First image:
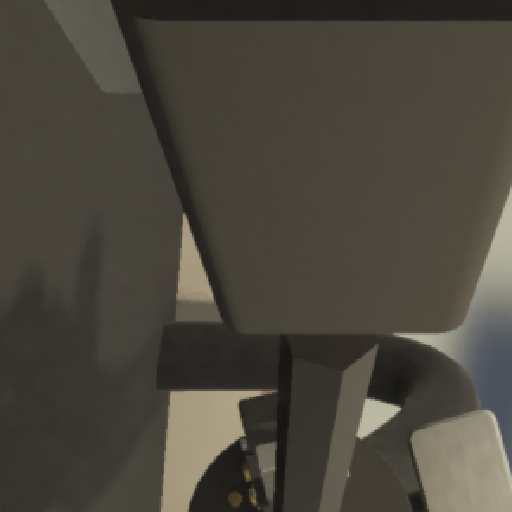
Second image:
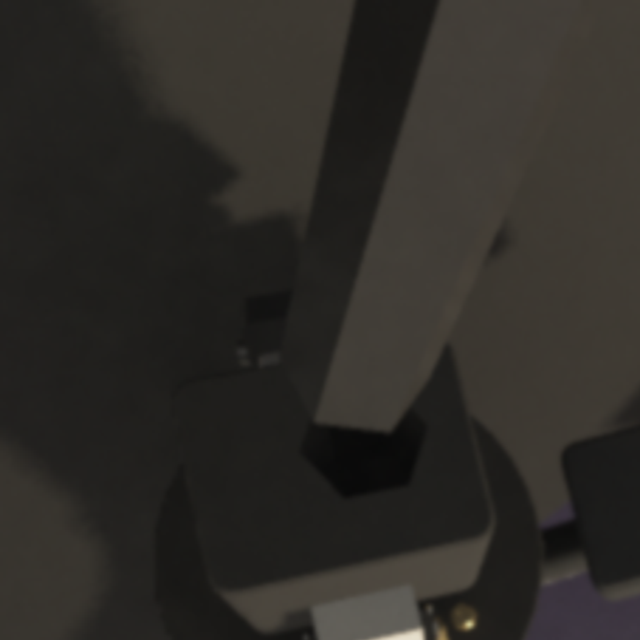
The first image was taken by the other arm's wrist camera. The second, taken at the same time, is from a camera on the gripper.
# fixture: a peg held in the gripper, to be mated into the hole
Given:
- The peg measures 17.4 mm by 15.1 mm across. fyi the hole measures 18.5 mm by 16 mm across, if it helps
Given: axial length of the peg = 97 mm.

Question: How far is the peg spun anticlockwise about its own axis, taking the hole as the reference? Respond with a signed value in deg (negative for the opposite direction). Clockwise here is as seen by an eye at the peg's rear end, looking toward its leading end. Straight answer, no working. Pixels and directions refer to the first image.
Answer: -15

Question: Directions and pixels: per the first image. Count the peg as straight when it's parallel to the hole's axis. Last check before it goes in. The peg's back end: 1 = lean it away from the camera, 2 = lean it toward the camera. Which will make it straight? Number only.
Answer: 1

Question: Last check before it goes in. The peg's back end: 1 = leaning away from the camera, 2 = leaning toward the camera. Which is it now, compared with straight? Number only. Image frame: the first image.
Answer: 2
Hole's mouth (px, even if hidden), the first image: (325, 225)
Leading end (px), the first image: (329, 330)
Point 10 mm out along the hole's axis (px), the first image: (327, 266)
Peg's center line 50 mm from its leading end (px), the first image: (311, 467)
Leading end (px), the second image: (355, 368)
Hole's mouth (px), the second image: (364, 438)
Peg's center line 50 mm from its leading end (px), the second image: (450, 88)
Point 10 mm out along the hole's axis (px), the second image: (361, 418)
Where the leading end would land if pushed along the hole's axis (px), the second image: (364, 438)
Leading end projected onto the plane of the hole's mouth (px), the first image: (325, 225)

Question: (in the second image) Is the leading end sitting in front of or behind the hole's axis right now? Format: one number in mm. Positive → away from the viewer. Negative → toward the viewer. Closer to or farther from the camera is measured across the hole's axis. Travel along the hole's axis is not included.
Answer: 0.0
